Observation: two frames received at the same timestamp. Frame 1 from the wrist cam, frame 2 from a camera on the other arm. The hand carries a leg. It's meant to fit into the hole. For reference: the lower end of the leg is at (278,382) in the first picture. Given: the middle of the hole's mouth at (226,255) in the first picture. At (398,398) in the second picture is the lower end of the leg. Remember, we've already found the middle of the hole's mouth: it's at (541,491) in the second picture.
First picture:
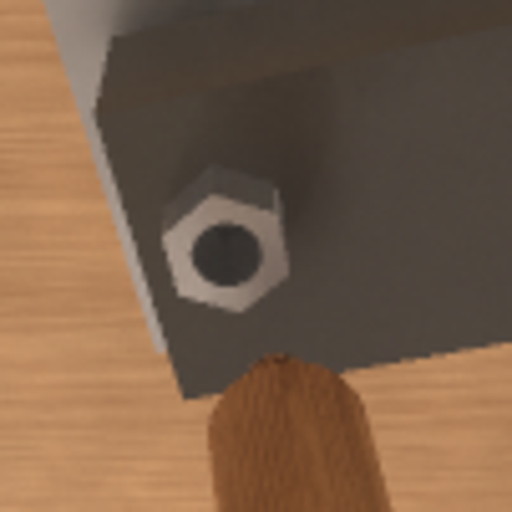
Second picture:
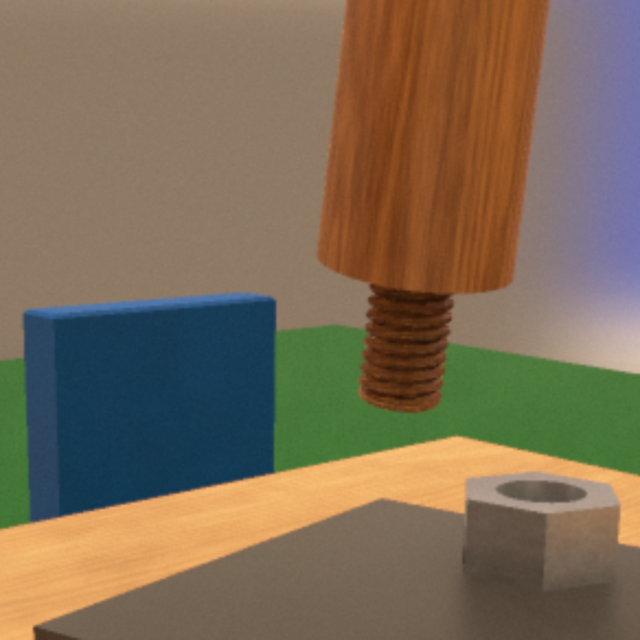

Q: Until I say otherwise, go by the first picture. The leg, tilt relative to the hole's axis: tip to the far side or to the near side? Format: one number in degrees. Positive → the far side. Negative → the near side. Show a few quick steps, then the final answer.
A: If it were straight, the leg would be seen about 37° from end-on
It's seen about 27° from end-on
Its tail end leans 37 - 27 = 10° to the near side, so its tip points to the far side
Answer: 10
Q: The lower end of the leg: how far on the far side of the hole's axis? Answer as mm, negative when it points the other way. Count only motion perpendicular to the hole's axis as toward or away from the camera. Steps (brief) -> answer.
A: The first picture: tip at (278,382), hole at (226,255)
The second picture: tip at (398,398), hole at (541,491)
Let g be the gap along the axis, d the offset away from the first picture's camera, and s the offset to the right in the first picture
s ≈ 7.3 mm
In the first picture it looks 18.1 mm out along the axis: 0.5 g + 0.86 d - 0.04 s = 18.1
In the second picture it looks 9.8 mm out along the axis: 0.97 g + 0.14 d - 0.2 s = 9.8
Solving: g = 9.3 mm, d = 16.0 mm
Answer: 16.0
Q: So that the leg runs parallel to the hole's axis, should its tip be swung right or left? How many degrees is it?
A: Right, 3°
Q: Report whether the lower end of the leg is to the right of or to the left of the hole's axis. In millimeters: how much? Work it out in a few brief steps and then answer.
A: Tip at (278,382), hole at (226,255)
Gap along the axis ≈ 9.3 mm
Pushed straight in, it lands at (276,346)
Its miss has a component of 48.2 px right
Scale that way ≈ 6.61 px/mm
Offset = 48.2 / 6.61 = 7.3 mm
Answer: Right, 7.3 mm
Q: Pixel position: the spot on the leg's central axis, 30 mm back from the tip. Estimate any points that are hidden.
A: (298,489)
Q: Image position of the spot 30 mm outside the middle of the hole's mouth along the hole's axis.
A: (225,379)
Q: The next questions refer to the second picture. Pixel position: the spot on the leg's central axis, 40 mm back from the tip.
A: (442,42)
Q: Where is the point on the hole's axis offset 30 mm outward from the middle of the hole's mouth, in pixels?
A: (557,226)
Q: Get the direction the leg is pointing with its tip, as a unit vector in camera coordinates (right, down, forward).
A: [-0.12, 0.91, 0.41]
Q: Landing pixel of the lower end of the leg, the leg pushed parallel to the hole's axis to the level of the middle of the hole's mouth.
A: (396,475)
